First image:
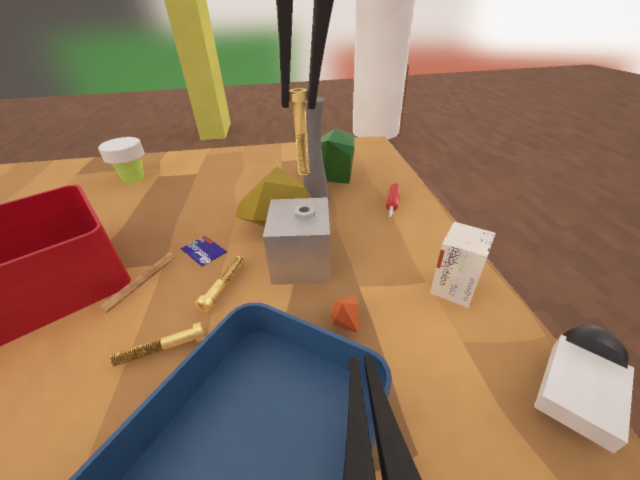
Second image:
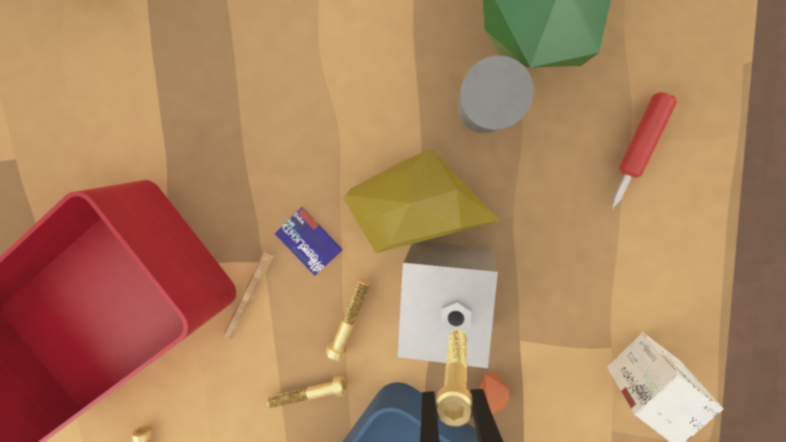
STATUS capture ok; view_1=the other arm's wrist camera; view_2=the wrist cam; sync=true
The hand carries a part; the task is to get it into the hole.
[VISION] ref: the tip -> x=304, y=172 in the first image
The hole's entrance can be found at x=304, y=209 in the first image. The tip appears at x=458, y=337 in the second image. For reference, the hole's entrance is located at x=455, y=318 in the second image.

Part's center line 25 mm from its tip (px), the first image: x=301, y=138
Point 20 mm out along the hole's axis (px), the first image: x=302, y=185
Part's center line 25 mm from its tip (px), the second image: x=456, y=365
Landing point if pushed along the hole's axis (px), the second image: x=459, y=312
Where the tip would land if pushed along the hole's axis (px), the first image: x=306, y=207
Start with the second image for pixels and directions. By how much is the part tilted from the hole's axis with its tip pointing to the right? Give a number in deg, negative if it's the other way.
0
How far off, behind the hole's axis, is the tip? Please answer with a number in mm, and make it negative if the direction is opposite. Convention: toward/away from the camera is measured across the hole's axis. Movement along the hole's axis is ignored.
-3.4
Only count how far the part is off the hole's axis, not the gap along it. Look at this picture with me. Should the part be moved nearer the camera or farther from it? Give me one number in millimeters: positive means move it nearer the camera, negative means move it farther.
-3.4 mm
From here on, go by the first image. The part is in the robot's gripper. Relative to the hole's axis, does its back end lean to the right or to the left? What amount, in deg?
0°
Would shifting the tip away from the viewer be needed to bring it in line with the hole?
No
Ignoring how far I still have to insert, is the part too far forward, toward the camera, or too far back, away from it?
It's too far back.
